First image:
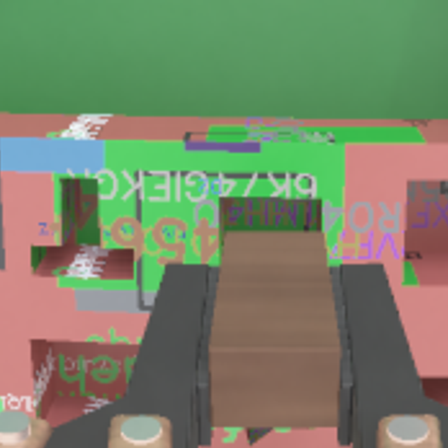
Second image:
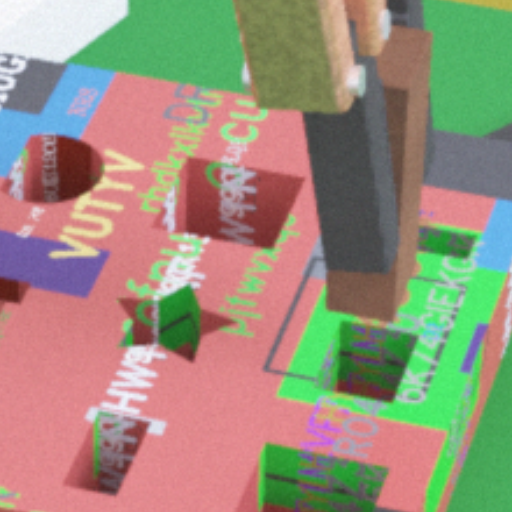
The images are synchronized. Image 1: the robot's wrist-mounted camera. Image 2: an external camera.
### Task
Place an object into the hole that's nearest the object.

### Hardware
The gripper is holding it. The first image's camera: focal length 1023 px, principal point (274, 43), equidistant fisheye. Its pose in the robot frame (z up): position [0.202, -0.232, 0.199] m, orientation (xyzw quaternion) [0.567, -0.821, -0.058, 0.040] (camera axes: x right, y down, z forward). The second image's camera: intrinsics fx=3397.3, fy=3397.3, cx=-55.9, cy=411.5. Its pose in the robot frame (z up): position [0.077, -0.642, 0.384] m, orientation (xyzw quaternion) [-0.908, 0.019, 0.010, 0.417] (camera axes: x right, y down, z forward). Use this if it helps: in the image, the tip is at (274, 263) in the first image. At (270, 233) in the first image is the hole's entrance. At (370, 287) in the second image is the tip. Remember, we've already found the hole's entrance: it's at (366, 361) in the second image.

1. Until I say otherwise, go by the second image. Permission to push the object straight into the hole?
Yes. It's lined up and straight, so guide it straight in.
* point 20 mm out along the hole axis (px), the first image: (269, 272)
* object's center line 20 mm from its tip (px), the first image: (274, 309)
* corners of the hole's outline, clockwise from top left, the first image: (219, 196), (322, 197), (320, 269), (219, 267)
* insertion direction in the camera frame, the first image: [0.00, -0.14, 0.99]
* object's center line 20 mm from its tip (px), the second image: (376, 189)
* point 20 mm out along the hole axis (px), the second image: (372, 266)
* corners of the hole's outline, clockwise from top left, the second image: (340, 319), (420, 334), (392, 404), (311, 387)
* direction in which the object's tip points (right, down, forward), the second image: [0.03, 0.76, 0.65]
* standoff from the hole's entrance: 16 mm
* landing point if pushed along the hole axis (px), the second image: (366, 364)
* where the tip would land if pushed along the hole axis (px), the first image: (274, 232)
